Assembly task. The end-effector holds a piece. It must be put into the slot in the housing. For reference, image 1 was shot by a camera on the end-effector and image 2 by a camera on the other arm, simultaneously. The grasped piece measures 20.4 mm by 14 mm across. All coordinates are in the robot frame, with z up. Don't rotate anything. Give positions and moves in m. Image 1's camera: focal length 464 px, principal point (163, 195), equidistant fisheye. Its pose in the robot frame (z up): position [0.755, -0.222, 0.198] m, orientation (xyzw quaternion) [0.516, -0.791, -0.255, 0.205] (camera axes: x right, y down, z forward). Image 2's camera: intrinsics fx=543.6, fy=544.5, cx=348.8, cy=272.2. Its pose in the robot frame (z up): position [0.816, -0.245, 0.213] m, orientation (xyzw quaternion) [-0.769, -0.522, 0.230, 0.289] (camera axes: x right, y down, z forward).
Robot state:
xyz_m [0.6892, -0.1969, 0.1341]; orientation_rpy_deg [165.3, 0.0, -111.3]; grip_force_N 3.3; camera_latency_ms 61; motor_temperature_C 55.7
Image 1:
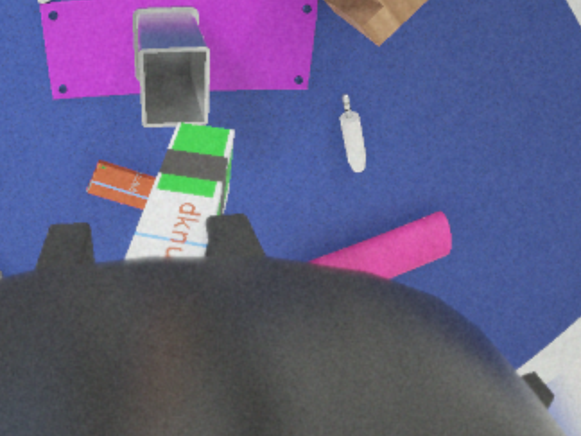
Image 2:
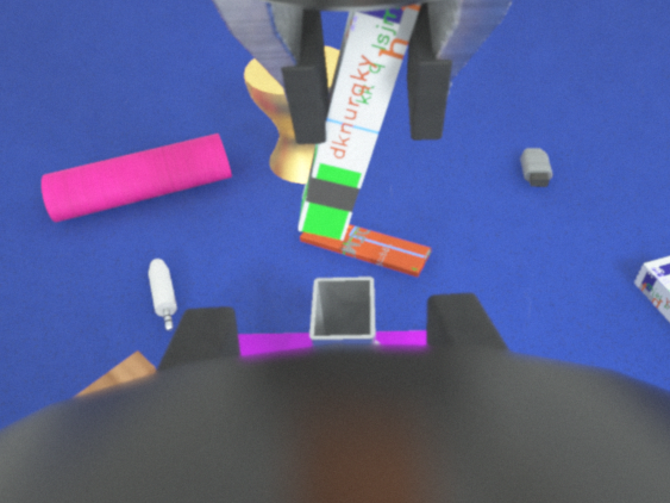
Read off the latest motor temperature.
55.7 C

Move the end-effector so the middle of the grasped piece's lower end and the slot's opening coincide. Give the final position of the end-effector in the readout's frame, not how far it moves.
[0.6883, -0.1923, 0.0867]

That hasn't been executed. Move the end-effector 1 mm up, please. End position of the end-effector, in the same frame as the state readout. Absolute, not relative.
[0.6892, -0.1969, 0.1351]
